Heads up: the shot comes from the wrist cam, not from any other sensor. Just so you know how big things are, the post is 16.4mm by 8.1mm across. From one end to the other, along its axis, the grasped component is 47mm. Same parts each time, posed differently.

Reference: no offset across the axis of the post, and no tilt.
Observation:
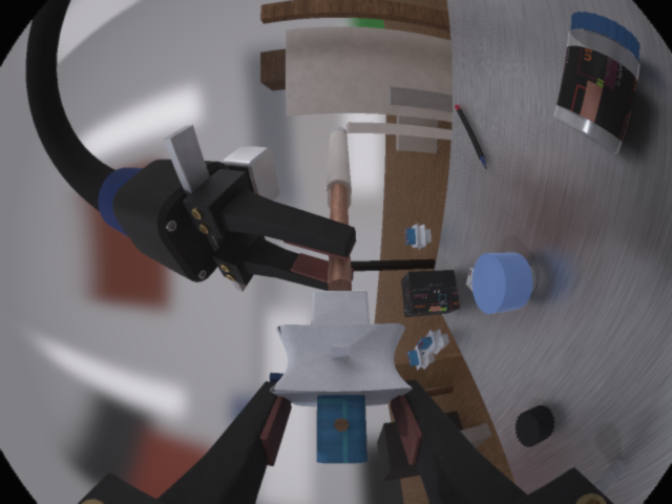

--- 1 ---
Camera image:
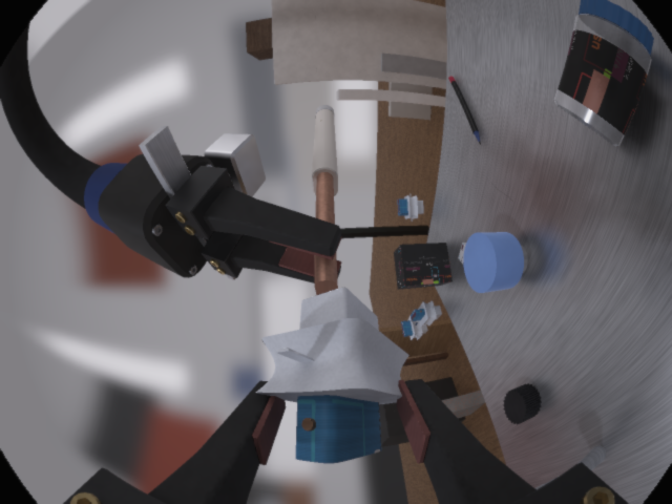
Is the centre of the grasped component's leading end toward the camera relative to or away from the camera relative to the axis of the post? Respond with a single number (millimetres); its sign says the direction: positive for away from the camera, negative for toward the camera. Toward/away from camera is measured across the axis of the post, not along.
-2.1
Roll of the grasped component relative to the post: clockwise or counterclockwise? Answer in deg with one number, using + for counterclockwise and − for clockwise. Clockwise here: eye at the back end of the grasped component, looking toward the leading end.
30
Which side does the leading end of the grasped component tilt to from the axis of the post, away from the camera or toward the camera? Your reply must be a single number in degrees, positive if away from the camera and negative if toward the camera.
8
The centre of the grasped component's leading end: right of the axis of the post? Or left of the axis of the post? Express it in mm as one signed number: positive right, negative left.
5.1
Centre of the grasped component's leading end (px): (342, 309)
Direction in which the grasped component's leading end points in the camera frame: [-0.01, -0.77, 0.64]

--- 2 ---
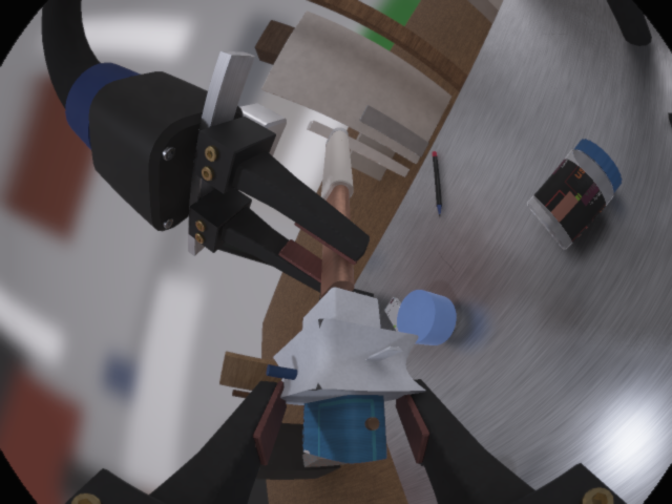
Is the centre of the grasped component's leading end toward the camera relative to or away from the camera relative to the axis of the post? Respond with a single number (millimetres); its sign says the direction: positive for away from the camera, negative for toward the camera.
0.3
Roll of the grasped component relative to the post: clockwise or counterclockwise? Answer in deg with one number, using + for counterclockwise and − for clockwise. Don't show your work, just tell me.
0
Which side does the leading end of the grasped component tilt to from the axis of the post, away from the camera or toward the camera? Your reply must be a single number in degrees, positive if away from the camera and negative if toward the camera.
0
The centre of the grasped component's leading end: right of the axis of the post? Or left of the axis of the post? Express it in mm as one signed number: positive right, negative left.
0.4
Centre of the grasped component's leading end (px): (338, 309)
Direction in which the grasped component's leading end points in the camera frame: [-0.01, -0.77, 0.64]

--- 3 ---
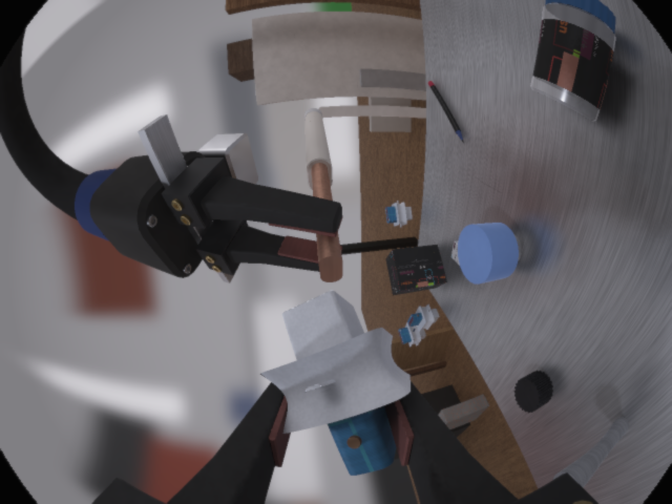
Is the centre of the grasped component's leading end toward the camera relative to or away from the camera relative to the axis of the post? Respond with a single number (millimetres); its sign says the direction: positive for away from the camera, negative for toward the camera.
-0.2
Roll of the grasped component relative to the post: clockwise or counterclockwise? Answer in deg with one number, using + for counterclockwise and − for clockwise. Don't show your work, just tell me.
19
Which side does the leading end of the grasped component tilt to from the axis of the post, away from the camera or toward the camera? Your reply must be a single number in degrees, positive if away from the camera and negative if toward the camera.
-8
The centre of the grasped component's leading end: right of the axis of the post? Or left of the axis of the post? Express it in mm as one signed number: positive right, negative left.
-4.6
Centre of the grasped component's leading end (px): (321, 309)
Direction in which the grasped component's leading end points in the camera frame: [-0.36, -0.82, 0.44]

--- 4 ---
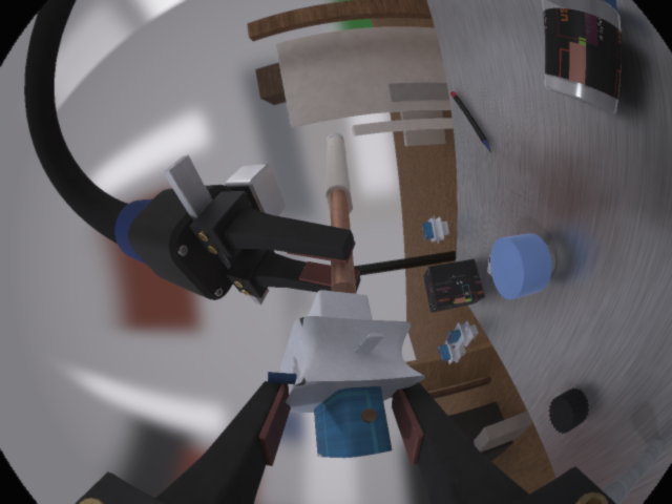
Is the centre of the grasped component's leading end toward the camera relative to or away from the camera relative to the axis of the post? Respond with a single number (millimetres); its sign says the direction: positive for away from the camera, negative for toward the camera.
0.2
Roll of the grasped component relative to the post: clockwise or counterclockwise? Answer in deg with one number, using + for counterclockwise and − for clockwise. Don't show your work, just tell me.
-27
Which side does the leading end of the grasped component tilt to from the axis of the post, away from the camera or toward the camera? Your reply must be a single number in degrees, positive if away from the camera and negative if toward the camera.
4
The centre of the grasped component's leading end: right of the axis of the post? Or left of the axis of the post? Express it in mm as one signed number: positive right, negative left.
-4.3
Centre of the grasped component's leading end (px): (333, 312)
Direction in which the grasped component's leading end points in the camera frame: [-0.10, -0.71, 0.70]
